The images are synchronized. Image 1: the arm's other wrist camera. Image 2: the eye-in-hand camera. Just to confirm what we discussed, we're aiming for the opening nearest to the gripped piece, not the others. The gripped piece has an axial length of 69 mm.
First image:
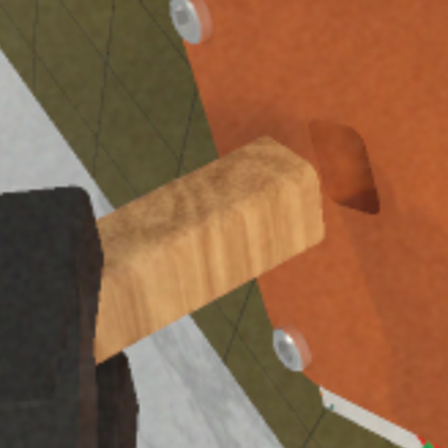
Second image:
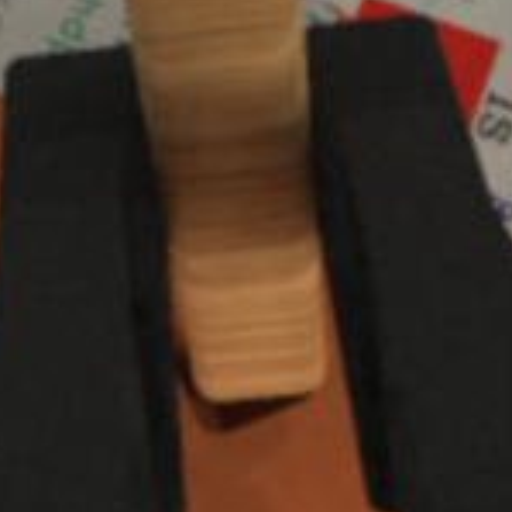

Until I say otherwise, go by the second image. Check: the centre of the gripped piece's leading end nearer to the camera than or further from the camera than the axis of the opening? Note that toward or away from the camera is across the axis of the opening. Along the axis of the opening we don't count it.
nearer
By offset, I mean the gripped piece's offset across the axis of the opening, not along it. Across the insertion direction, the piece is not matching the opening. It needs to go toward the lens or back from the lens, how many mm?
Back from the lens, 1.0 mm.
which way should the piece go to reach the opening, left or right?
left
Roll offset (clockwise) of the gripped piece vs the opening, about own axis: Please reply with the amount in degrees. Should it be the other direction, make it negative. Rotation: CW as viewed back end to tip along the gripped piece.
+17
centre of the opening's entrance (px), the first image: [343, 166]
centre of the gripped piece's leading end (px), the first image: [292, 188]
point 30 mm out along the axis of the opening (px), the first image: [107, 291]
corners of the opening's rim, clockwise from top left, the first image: [305, 117], [361, 128], [383, 218], [328, 201]
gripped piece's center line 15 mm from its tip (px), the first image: [172, 251]
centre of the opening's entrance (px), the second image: [239, 355]
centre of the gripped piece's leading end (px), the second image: [254, 329]
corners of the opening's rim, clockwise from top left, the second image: [155, 319], [272, 271], [326, 391], [205, 442]
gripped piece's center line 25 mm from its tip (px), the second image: [236, 192]
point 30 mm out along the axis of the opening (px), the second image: [216, 196]
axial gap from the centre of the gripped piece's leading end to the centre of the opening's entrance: 7.6 mm
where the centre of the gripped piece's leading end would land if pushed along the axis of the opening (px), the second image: [258, 365]
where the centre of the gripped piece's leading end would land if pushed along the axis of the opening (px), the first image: [348, 159]
